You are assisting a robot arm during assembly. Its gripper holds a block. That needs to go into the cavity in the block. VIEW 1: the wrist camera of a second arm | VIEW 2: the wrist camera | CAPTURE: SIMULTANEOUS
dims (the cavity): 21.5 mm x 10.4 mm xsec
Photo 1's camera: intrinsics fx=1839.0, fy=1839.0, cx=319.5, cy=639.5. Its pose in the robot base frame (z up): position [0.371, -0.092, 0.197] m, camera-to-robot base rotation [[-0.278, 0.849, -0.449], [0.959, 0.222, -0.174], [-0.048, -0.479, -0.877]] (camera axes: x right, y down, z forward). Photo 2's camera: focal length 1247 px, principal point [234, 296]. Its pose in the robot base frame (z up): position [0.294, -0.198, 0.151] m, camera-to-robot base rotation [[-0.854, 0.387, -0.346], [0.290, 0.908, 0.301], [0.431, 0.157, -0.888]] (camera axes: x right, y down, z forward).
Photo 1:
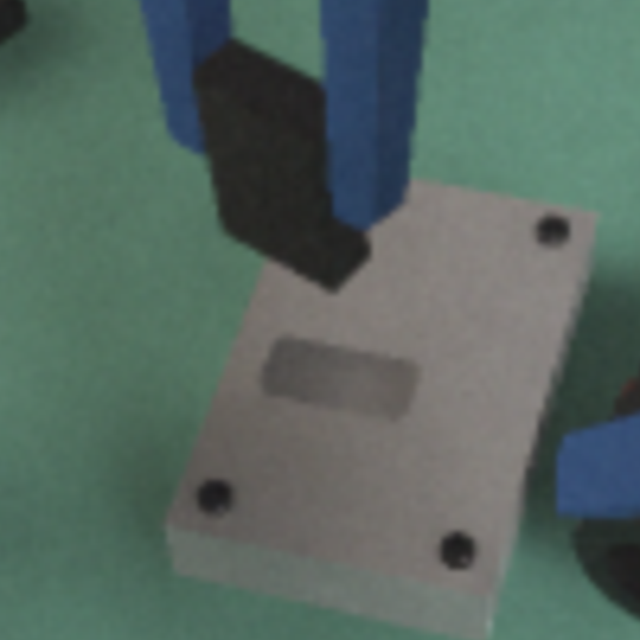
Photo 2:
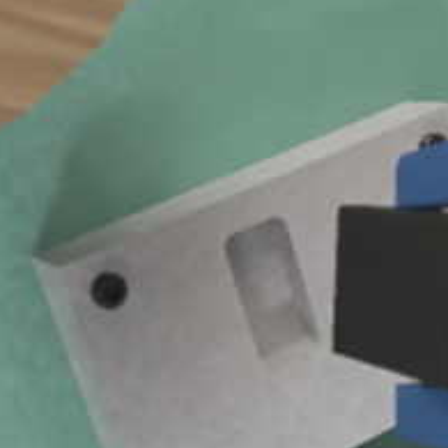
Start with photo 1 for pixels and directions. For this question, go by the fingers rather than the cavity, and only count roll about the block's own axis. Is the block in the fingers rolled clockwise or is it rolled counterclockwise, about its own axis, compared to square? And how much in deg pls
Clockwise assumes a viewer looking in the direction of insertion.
Counterclockwise, 1°
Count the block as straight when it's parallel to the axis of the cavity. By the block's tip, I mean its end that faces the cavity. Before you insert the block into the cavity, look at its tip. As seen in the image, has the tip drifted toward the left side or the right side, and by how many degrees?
The right side, 2 degrees
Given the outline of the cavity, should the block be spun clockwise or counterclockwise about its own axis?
Counterclockwise
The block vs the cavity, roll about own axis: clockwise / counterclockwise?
Clockwise
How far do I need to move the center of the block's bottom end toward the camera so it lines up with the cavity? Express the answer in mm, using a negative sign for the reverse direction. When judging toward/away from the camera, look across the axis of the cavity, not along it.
3.5
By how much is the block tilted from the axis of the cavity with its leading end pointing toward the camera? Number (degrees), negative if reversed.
1
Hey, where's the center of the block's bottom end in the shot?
[295, 242]
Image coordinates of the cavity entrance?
[339, 377]
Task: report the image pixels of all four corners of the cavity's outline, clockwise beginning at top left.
[275, 333], [424, 363], [404, 423], [254, 392]
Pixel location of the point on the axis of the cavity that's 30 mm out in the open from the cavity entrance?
[329, 231]
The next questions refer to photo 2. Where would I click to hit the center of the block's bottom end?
[361, 279]
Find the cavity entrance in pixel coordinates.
[273, 293]
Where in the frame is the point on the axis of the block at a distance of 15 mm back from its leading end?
[427, 293]
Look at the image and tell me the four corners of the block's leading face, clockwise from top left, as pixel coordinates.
[337, 204], [392, 205], [385, 352], [331, 354]
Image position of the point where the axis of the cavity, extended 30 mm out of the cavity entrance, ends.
[384, 331]
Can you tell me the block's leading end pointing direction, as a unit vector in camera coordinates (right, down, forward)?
[-0.42, -0.12, 0.90]
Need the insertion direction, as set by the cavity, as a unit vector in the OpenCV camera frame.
[-0.43, -0.16, 0.89]
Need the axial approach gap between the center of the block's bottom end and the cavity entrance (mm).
24.5 mm
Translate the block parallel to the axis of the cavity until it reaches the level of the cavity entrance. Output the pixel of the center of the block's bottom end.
[273, 255]
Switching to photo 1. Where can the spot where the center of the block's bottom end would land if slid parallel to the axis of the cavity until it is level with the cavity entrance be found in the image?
[305, 360]
